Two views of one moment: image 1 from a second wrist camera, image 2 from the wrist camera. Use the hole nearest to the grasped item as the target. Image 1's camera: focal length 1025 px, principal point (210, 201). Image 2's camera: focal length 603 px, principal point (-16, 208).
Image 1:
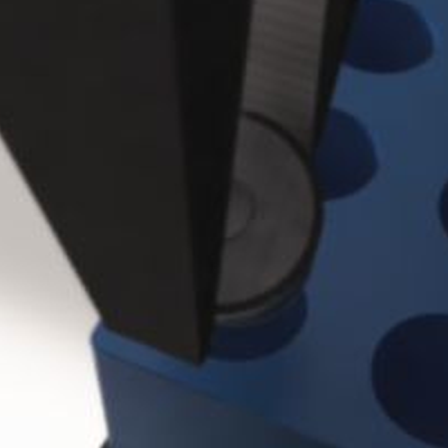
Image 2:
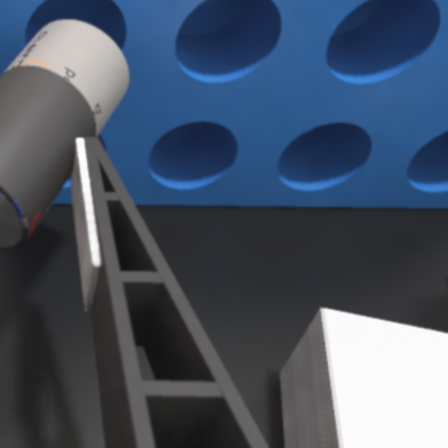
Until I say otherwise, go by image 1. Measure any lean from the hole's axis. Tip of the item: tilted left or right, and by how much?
Right by 3°
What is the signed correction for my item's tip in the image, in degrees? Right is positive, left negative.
-3°
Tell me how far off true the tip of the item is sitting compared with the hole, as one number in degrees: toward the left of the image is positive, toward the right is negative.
-3°
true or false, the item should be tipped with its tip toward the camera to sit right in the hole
true
